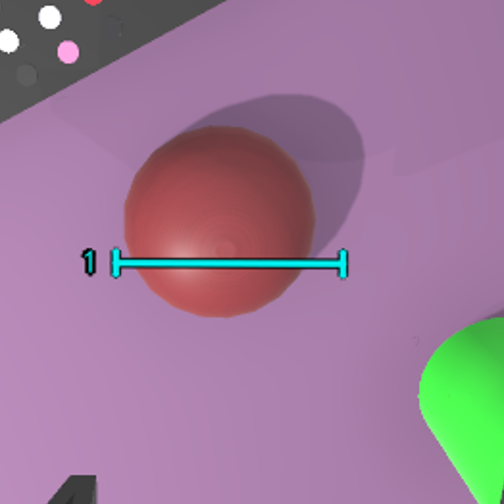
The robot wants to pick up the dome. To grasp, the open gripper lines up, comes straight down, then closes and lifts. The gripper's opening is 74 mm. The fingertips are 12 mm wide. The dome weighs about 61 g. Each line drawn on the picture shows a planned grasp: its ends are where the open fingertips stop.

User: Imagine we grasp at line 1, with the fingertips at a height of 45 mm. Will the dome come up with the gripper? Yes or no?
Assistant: No
